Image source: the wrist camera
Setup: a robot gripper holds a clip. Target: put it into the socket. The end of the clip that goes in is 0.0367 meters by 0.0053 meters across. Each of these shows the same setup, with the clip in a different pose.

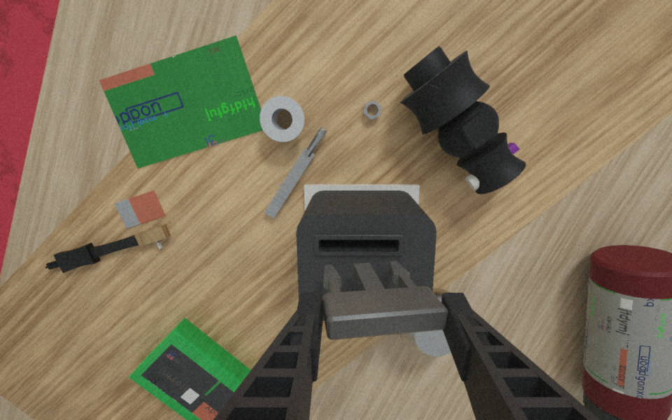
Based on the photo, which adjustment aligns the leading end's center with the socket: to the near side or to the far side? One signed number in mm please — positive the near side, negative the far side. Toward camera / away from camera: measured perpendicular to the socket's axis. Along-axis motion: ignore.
8.2
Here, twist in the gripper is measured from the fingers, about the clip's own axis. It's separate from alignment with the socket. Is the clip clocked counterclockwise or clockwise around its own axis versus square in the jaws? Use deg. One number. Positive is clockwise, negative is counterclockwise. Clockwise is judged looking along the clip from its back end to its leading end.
0
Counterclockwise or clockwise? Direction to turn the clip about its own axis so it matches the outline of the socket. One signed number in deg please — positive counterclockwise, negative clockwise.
0

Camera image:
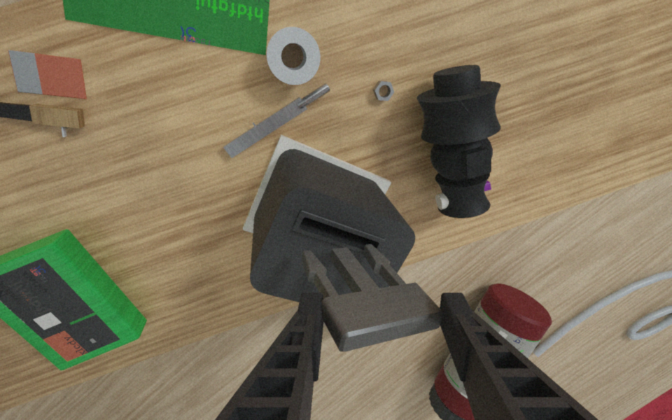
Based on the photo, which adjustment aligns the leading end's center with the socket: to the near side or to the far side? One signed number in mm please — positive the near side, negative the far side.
4.9
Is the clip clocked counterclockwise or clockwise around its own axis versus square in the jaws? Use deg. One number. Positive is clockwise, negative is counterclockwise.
11
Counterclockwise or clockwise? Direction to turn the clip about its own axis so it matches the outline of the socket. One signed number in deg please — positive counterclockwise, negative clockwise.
-16

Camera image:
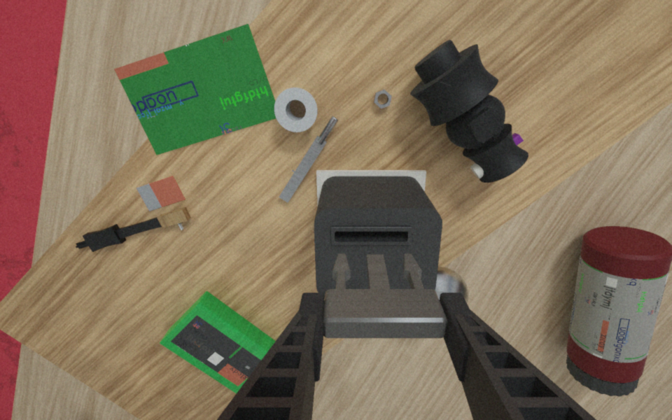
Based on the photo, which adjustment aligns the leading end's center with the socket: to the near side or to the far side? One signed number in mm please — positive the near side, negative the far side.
0.0
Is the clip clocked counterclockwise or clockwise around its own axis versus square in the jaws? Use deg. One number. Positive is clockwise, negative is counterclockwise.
0
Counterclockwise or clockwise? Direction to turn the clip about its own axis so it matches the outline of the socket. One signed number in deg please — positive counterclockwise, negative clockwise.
0

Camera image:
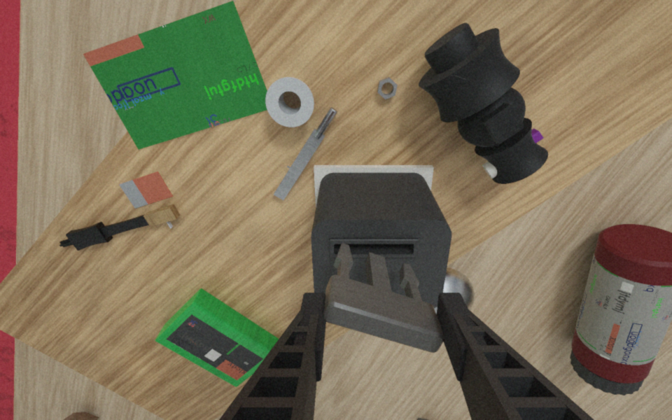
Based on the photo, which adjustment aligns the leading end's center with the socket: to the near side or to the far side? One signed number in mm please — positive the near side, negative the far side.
0.1
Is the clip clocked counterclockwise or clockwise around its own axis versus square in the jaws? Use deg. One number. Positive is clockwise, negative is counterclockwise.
20
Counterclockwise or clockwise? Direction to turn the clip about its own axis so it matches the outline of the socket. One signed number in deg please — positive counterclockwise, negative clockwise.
20

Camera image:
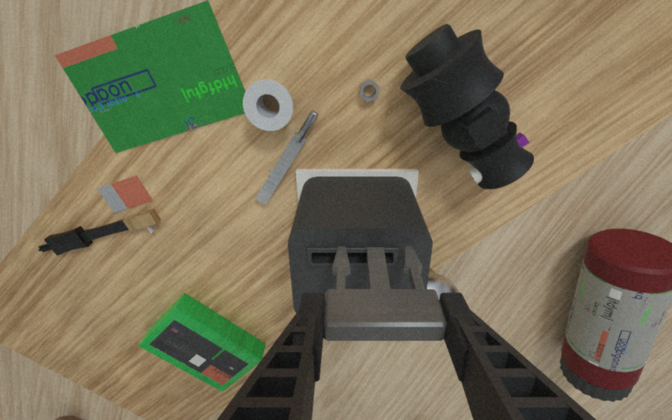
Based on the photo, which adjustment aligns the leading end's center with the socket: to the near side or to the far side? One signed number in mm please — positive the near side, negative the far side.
-4.1
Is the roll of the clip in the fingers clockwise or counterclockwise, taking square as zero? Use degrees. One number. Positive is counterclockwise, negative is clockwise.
0
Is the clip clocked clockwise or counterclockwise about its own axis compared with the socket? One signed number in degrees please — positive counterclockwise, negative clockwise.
0

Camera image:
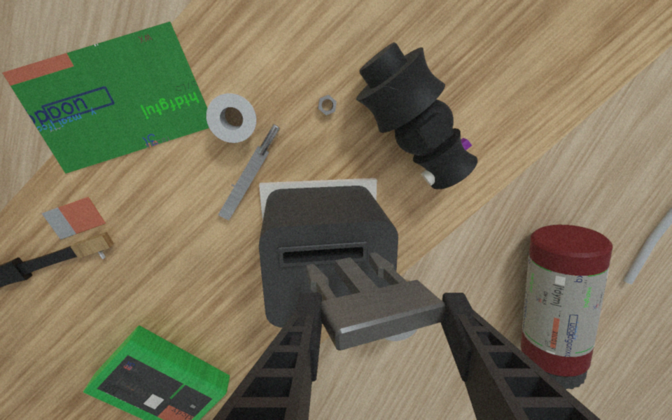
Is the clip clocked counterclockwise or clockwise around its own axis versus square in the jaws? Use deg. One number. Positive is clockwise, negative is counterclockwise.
0
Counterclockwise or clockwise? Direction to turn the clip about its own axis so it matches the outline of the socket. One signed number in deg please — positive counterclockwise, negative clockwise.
0

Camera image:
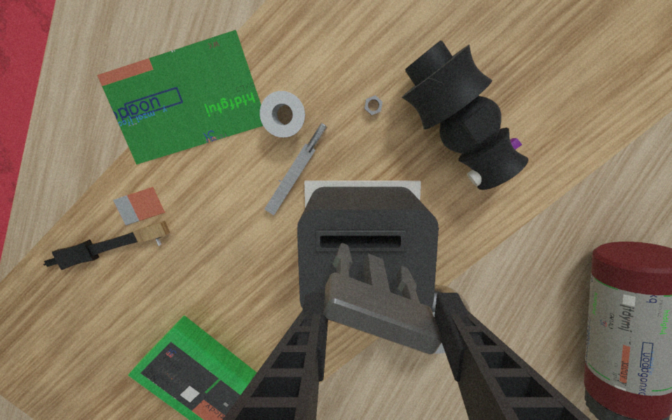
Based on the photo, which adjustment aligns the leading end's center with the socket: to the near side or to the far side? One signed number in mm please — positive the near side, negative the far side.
7.6
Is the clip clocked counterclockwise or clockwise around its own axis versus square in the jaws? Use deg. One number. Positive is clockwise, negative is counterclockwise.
23
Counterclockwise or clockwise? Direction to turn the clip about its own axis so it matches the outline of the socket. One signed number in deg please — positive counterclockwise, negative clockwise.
23

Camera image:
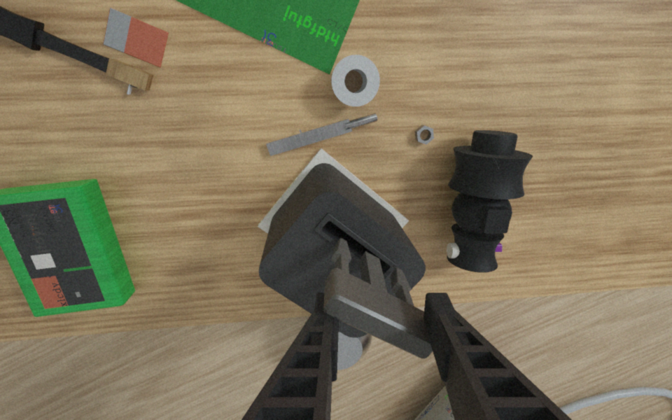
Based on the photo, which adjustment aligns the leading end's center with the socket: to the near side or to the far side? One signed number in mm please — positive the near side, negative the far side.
5.3
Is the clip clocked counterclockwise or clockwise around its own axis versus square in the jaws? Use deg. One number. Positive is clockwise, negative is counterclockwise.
31
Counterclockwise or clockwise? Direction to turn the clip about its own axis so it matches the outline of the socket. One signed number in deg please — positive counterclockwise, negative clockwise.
-10
